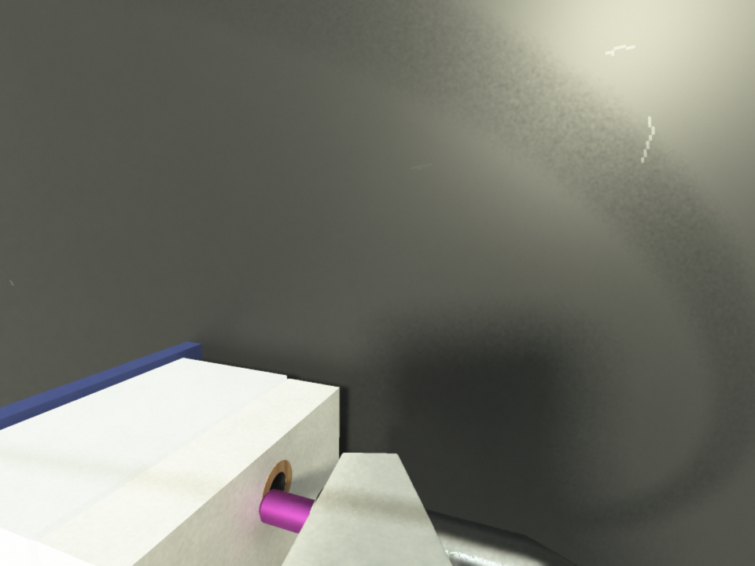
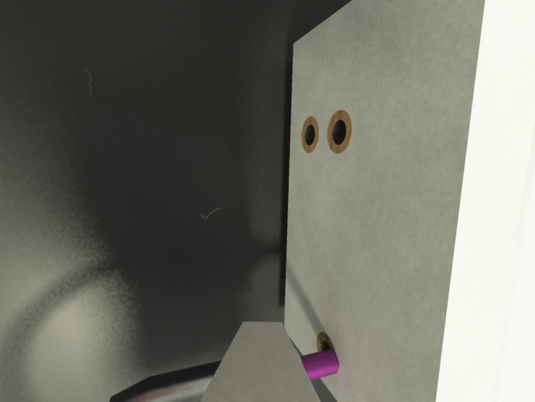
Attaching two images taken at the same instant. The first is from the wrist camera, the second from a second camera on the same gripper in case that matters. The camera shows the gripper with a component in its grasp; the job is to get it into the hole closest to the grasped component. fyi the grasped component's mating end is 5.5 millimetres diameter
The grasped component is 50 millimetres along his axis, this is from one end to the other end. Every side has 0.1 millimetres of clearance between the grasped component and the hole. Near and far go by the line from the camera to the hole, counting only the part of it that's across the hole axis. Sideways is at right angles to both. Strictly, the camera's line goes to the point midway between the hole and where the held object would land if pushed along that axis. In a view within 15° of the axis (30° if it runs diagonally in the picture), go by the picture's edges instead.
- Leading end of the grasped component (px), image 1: [265, 504]
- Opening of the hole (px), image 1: [277, 488]
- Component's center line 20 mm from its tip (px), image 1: [371, 535]
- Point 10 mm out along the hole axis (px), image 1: [325, 501]
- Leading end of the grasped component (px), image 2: [334, 360]
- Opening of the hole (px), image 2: [326, 352]
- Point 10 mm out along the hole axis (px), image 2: [292, 360]
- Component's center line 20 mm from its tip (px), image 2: [259, 380]
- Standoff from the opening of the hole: 0 mm
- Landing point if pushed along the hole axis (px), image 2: [335, 360]
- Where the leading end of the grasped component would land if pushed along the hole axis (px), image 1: [264, 504]
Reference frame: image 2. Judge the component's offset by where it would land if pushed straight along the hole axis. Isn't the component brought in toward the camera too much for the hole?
Yes
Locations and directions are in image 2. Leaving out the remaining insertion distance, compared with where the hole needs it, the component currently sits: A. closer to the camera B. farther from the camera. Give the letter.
A
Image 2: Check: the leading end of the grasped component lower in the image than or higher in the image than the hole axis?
Lower
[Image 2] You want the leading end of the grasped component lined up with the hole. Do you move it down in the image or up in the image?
Up
